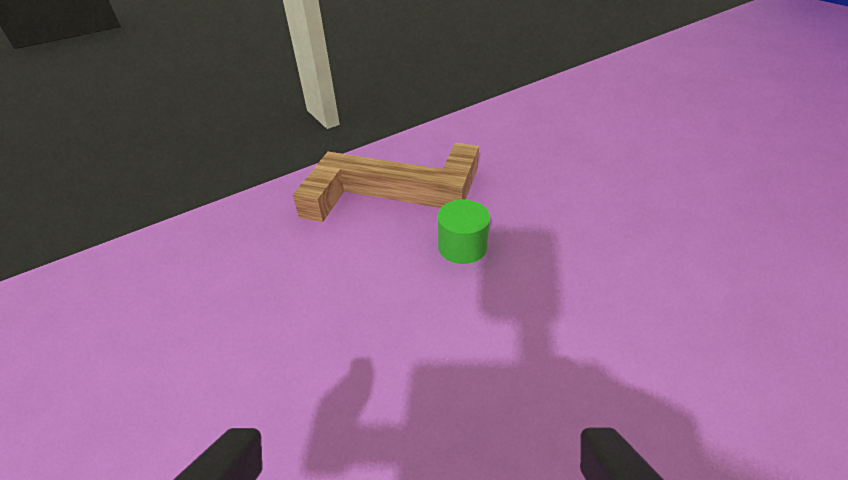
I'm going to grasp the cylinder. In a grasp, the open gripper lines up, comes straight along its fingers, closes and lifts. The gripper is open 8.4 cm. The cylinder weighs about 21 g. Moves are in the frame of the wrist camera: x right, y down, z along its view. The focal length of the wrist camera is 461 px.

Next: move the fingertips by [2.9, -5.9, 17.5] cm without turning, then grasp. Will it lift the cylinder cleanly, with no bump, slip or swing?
Yes
